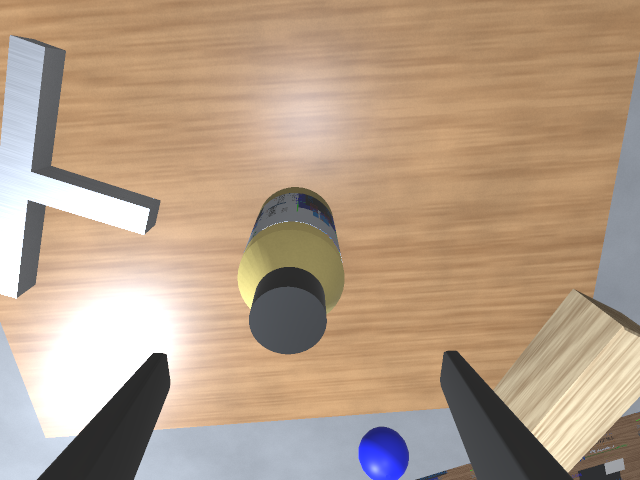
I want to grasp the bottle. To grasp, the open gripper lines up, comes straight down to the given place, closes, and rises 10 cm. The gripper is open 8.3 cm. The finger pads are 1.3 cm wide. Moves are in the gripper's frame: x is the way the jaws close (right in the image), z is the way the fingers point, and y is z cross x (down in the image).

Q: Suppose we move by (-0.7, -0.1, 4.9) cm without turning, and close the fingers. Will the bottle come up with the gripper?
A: Yes.

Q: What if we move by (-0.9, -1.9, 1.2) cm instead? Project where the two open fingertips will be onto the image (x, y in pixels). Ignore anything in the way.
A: (143, 292) and (407, 292)
